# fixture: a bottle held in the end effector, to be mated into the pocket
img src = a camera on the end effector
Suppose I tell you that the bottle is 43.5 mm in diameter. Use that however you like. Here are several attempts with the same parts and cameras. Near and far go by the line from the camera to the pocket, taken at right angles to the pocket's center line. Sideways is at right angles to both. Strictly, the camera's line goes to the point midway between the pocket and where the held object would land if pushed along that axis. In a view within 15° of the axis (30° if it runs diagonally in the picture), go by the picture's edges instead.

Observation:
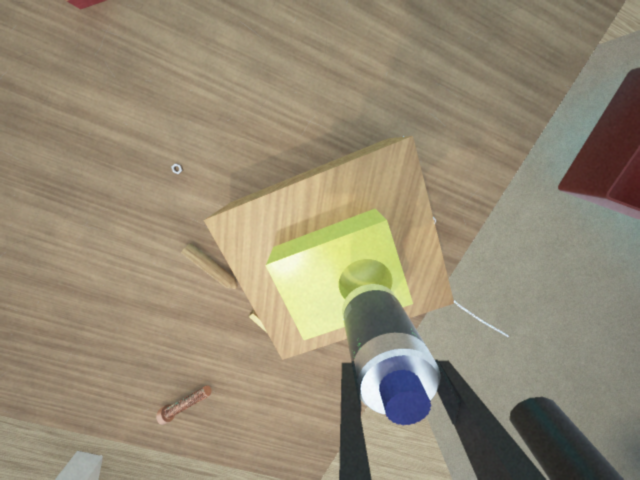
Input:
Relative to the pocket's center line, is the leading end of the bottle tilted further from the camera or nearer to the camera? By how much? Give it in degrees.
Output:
1.0° further
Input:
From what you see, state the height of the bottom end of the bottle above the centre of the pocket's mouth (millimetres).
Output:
23

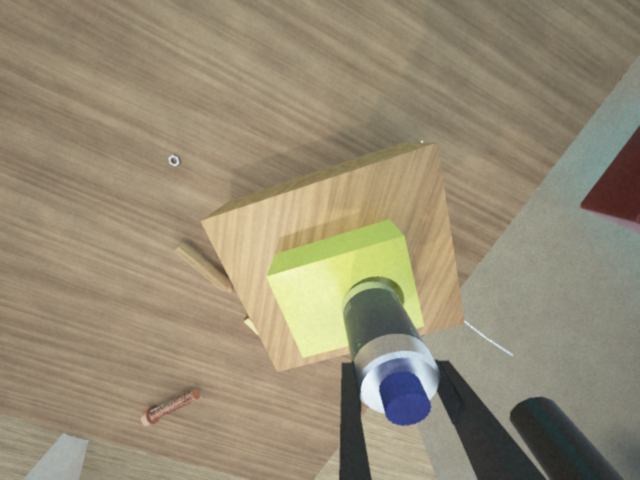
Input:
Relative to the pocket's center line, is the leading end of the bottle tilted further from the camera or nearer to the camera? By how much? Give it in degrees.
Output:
0.6° nearer
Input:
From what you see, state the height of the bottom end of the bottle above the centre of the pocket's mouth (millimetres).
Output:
1

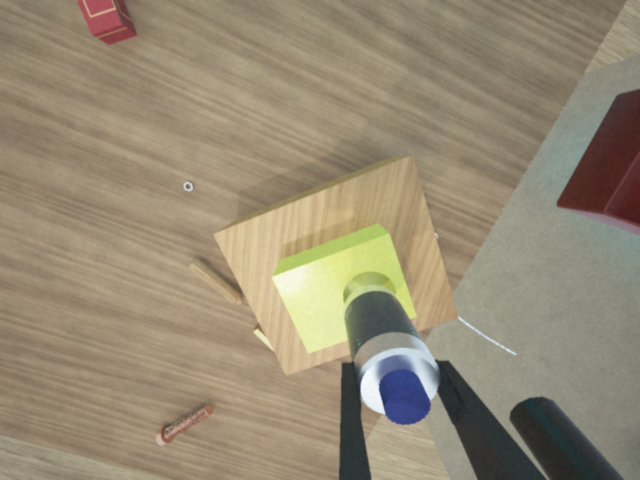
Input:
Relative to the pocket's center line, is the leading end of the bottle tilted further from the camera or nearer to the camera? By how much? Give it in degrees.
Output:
2.0° nearer
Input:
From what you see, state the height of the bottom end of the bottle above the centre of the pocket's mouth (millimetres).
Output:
23

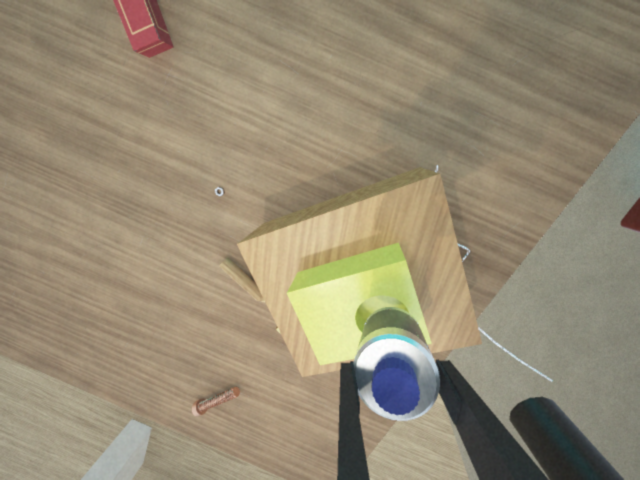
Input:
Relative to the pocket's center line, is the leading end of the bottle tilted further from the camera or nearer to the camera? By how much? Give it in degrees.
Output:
21.7° further
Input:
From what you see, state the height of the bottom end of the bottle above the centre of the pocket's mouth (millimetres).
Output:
19
